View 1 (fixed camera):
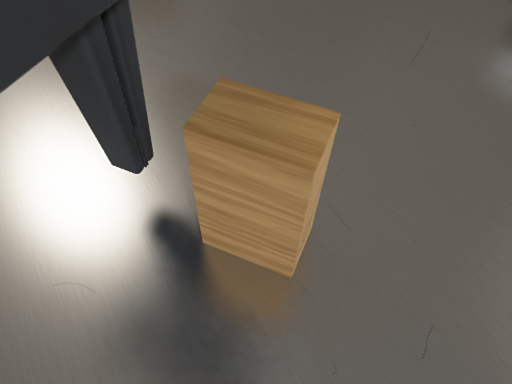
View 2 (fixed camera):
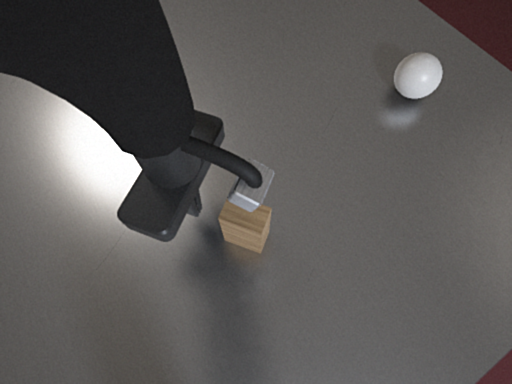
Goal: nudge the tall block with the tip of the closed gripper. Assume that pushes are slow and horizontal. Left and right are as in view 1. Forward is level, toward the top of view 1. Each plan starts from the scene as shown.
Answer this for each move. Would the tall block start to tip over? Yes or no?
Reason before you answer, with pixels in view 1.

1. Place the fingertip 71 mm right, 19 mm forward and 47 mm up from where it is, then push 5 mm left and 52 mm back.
Center of mass: [260, 188]
Path: [271, 63] to [261, 147]
The push is 75 mm up, and the edge of the base is 18 mm past the center of mass.
Tipping takes table friction over about 0.2, and most tables have more.
Answer: Yes

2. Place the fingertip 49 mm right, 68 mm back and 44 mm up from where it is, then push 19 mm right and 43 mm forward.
Center of mass: [260, 188]
Path: [211, 230] to [265, 137]
The push is 72 mm up, and the edge of the base is 16 mm past the center of mass.
Tipping takes table friction over about 0.2, and most tables have more.
Answer: Yes
